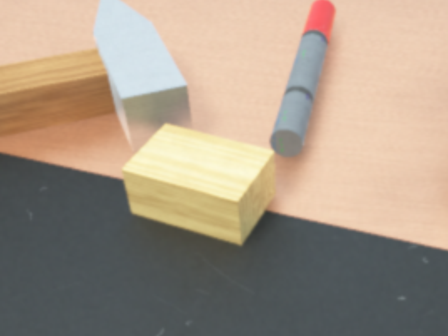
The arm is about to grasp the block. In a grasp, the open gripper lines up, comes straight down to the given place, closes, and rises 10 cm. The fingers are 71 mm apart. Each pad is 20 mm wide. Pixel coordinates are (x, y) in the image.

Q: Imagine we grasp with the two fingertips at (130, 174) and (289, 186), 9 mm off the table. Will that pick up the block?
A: Yes.
